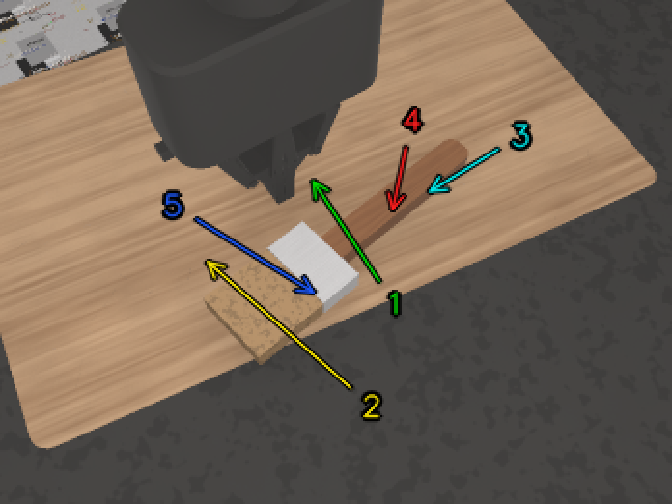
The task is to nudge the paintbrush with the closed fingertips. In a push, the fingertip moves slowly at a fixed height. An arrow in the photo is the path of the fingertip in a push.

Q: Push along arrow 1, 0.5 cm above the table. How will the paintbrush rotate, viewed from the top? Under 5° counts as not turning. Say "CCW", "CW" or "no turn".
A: CCW
